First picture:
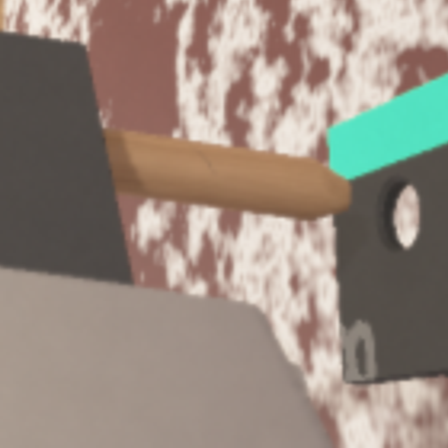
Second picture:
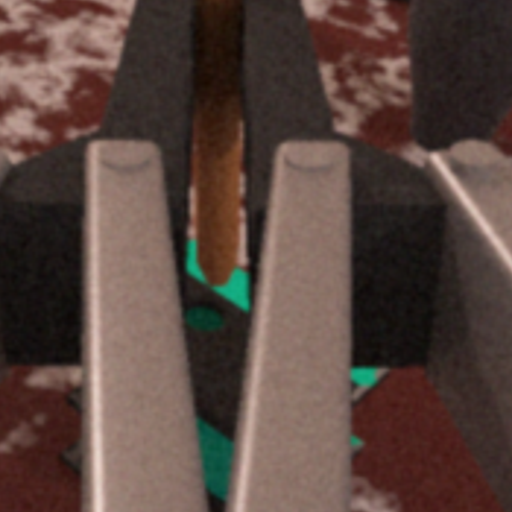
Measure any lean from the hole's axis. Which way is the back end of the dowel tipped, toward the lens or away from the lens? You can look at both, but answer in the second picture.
Away from the lens

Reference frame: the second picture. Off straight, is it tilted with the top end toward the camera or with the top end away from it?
Top away

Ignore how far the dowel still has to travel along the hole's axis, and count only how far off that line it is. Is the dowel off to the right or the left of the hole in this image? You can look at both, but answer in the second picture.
The right

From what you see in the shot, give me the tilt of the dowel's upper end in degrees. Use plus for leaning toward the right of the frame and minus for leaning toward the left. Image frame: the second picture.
-9.2°

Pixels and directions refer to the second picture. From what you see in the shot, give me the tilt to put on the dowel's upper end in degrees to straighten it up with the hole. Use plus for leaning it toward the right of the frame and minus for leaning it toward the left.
9.2°

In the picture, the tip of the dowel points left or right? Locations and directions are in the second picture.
right
